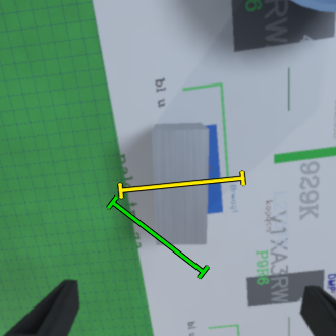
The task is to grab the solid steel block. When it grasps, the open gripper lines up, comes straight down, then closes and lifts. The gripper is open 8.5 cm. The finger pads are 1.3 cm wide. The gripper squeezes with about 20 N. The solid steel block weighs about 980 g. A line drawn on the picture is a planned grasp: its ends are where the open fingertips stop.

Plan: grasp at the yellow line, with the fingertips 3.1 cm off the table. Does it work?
Yes
